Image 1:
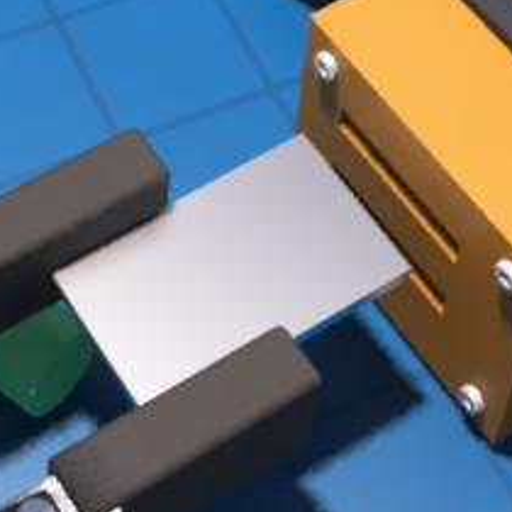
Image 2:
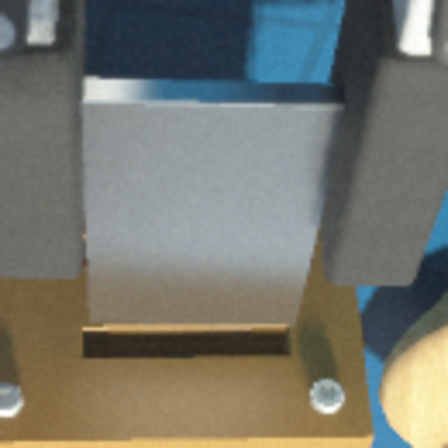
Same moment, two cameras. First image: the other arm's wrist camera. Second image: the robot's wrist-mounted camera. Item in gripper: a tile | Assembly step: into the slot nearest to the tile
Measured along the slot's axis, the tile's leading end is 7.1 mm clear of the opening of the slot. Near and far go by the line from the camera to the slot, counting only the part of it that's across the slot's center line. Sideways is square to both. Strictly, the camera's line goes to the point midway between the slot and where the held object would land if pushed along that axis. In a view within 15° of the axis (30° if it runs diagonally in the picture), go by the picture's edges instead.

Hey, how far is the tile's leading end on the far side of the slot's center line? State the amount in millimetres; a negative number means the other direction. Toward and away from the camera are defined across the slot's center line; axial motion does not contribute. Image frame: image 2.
0

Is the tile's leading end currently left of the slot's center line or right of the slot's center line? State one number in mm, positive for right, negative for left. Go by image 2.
0

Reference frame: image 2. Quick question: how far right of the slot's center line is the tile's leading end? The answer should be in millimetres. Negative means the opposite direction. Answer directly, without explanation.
0

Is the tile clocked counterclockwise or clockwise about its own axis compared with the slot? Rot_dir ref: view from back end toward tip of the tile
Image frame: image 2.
clockwise

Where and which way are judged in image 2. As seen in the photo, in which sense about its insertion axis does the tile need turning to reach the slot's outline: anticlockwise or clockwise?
anticlockwise
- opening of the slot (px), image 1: [397, 183]
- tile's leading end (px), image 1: [355, 203]
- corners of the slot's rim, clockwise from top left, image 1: [342, 110], [458, 245], [454, 260], [340, 126]
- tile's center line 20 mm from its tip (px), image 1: [238, 269]
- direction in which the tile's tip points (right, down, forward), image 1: [0.85, -0.39, 0.36]
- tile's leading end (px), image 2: [192, 314]
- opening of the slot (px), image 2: [186, 341]
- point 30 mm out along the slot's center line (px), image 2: [198, 209]
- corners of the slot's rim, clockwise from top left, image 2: [83, 329], [286, 326], [289, 354], [83, 356]
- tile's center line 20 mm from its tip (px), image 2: [200, 224]
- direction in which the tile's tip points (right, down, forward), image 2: [-0.02, 0.50, 0.87]
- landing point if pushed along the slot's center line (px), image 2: [189, 341]
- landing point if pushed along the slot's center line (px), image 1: [395, 181]

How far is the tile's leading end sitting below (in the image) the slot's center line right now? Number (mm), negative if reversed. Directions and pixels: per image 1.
0
